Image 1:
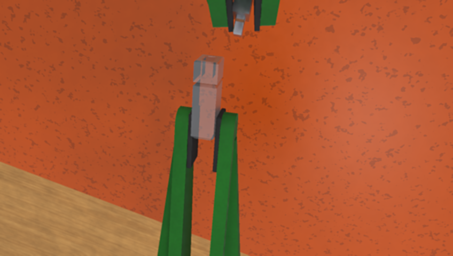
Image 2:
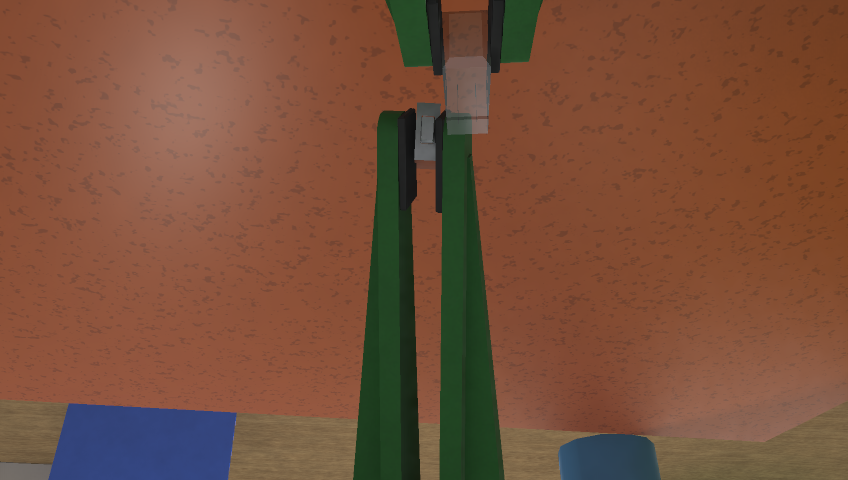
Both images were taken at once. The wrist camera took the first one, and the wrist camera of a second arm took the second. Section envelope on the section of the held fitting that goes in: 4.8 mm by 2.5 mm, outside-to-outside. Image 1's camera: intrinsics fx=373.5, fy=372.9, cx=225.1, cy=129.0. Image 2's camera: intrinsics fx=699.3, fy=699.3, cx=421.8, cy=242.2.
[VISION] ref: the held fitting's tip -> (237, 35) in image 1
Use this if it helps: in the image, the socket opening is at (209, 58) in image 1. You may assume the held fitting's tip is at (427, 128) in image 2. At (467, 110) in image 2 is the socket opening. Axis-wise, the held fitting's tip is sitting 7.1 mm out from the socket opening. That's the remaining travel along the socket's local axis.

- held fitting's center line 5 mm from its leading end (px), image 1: (240, 17)
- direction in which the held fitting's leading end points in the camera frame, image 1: [-0.18, 0.98, 0.11]
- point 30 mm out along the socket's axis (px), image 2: (468, 173)
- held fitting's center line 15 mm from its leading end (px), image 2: (427, 137)
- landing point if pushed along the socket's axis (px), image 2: (425, 111)
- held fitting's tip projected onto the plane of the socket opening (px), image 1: (235, 61)

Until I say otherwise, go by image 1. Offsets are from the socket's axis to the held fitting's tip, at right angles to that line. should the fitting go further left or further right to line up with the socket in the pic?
further left

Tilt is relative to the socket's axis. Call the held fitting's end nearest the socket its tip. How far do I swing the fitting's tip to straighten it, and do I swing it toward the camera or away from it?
17°, away from the camera

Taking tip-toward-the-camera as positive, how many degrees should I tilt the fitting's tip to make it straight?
-17 degrees

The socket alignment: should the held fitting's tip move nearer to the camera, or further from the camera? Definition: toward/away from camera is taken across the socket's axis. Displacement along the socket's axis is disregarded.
further

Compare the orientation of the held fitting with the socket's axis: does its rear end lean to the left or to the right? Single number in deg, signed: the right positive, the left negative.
6

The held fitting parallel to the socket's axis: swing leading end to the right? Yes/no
yes

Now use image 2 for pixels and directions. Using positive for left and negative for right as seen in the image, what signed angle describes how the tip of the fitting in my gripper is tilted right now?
-2°

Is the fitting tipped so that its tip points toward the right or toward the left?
Its tip points toward the right.
